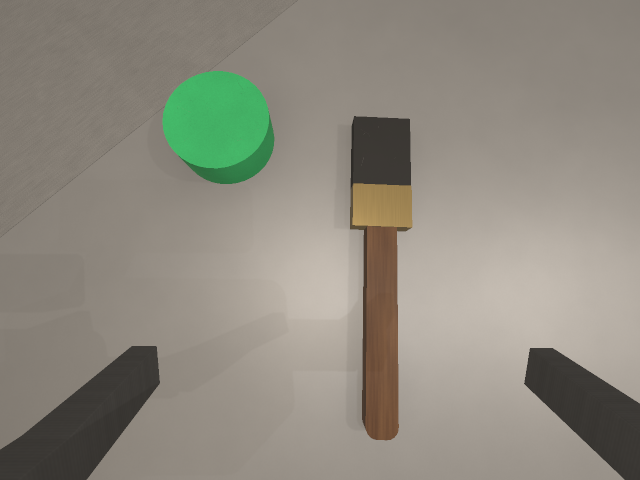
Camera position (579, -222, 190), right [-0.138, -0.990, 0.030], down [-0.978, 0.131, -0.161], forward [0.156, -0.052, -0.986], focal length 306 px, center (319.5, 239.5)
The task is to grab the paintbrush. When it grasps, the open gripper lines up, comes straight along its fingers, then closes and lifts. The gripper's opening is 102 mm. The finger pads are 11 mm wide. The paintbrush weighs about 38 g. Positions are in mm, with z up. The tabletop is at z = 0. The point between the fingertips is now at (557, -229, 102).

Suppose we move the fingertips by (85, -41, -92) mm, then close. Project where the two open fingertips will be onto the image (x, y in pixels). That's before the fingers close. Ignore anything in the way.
(291, 175) and (454, 178)

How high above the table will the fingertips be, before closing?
10 mm

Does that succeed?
Yes.

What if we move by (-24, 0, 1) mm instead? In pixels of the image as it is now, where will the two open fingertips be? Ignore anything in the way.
(160, 462) and (552, 460)

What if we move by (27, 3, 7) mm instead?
(126, 265) and (507, 269)
